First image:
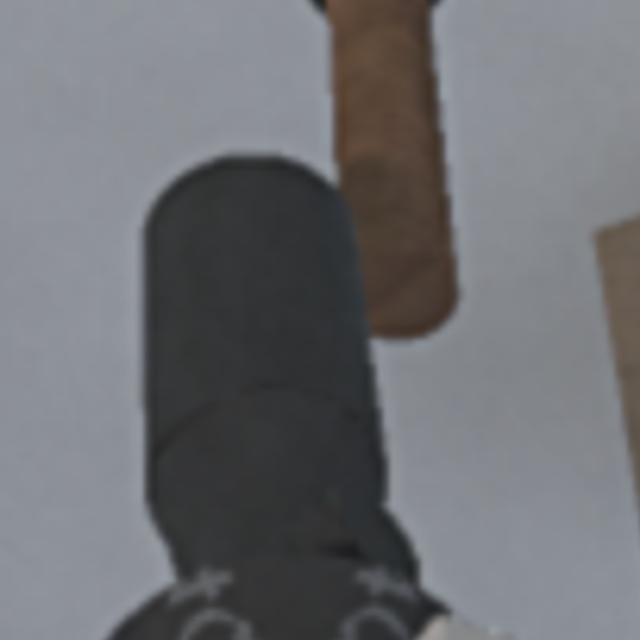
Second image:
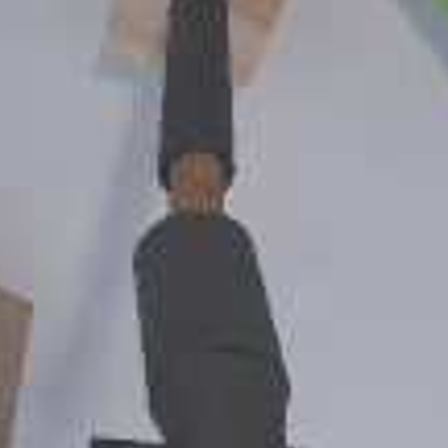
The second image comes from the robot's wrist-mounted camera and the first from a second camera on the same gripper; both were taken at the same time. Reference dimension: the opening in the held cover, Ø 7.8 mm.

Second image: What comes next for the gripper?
Swing the held cover's back end 6° left, pivoting on its leading end. Shift the held cover 10 mm farther from the camera. Then guide it straight on.
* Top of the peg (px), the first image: [400, 296]
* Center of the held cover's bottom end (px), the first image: [248, 241]
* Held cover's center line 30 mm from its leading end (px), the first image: [275, 591]
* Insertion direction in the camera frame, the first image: [-0.03, -0.52, 0.85]
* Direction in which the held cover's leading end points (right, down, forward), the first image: [-0.07, -0.43, 0.90]
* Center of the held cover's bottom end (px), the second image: [193, 257]
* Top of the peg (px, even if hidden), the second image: [195, 327]
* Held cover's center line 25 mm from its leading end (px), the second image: [223, 422]
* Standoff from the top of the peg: 1 mm
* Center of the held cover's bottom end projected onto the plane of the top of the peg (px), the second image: [193, 253]
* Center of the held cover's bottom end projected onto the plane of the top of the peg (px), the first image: [248, 232]

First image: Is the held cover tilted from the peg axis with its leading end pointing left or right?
Left

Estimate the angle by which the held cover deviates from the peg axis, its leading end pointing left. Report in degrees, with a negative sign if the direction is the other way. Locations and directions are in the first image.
3

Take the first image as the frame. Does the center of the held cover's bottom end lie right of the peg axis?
No

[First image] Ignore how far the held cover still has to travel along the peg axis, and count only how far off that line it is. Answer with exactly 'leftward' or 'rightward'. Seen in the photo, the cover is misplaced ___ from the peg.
leftward
